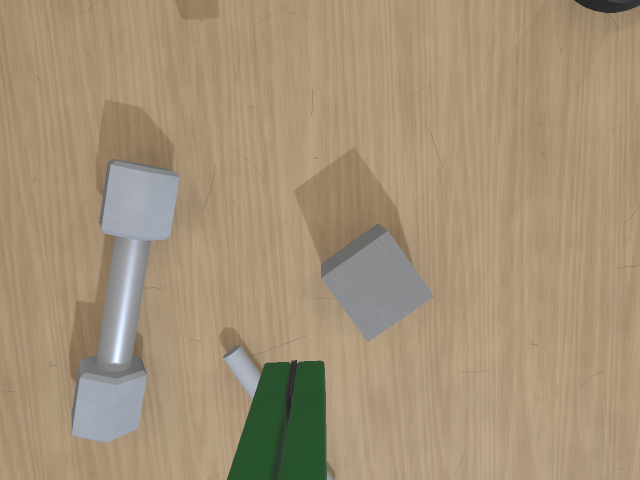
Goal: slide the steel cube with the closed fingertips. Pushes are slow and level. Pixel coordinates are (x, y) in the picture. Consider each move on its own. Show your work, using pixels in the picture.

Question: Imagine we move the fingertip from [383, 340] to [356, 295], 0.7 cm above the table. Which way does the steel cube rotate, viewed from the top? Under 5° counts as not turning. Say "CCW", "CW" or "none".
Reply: Center of mass: [373, 278]
Looking along the push, its line passes 1.8 cm left of the center of mass.
Pushing on the left turns it clockwise.
Answer: CW

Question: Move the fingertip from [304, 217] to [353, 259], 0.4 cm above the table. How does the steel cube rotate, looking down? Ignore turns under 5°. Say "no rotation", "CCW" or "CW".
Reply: Center of mass: [373, 278]
Looking along the push, its line passes 0.1 cm right of the center of mass.
That leaves almost no lever to turn it.
Answer: no rotation

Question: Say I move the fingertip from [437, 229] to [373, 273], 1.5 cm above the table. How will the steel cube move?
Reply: Center of mass: [373, 278]
The line of the push goes through the center of mass.
That leaves almost no lever to turn it.
Answer: It slides along with almost no turn.
